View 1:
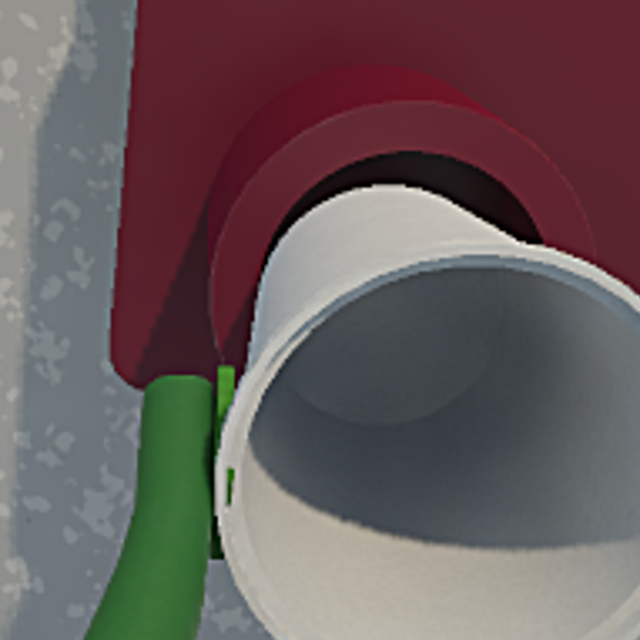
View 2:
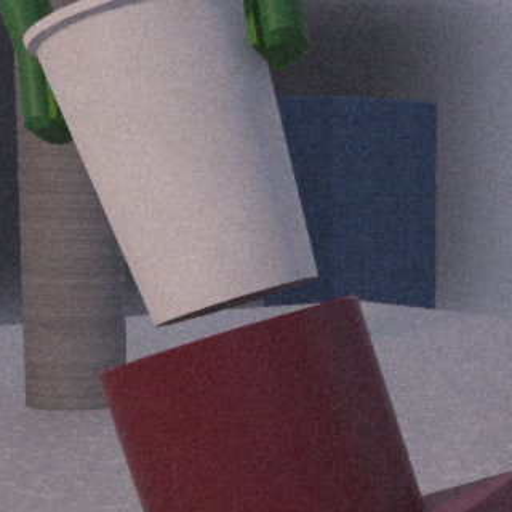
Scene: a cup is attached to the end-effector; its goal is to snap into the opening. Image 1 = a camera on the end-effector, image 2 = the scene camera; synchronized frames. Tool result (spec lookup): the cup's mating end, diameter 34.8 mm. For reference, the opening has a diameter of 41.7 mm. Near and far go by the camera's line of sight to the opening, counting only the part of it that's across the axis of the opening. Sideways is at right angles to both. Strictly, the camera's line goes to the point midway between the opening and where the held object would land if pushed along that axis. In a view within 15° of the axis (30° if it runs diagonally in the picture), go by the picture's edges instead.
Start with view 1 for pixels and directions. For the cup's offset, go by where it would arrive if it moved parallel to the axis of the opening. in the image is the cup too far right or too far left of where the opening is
too far left
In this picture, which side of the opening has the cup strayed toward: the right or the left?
It has strayed toward the left.
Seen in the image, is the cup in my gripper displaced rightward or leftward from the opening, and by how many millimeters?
Leftward, 3 mm
